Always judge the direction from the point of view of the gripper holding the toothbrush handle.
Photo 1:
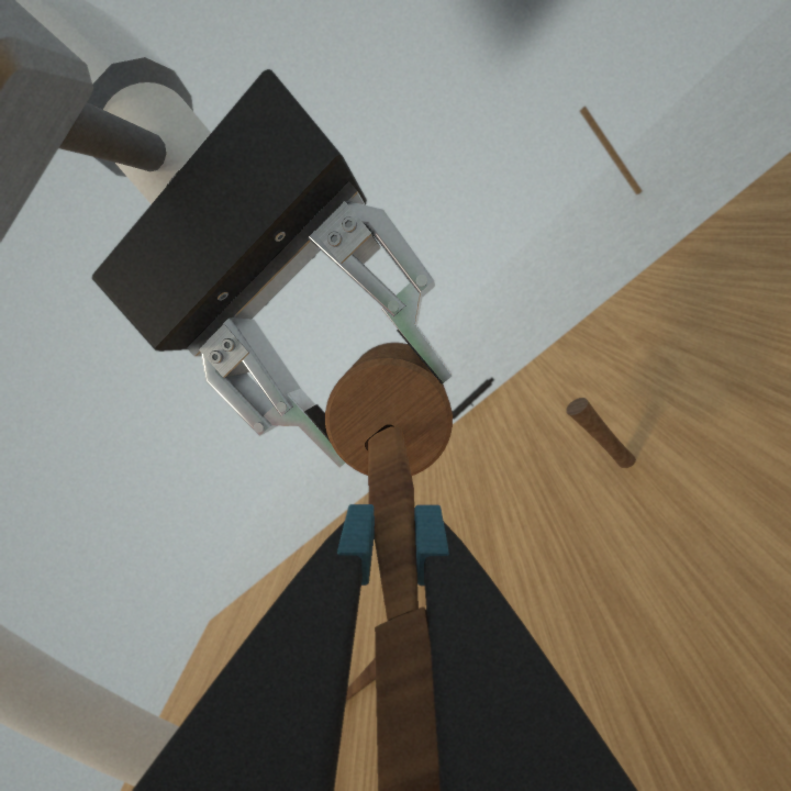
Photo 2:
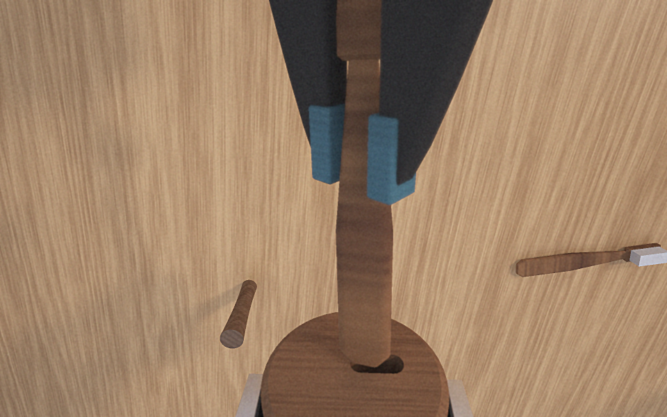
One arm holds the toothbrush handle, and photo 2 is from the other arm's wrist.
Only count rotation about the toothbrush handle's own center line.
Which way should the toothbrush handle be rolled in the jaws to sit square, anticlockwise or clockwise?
Clockwise
